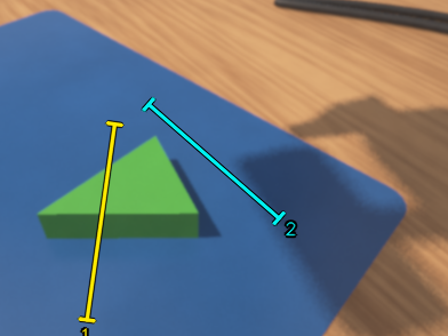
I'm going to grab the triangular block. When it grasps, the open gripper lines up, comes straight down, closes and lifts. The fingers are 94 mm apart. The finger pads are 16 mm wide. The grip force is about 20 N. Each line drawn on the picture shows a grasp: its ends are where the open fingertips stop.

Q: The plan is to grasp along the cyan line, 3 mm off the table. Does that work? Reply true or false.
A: false
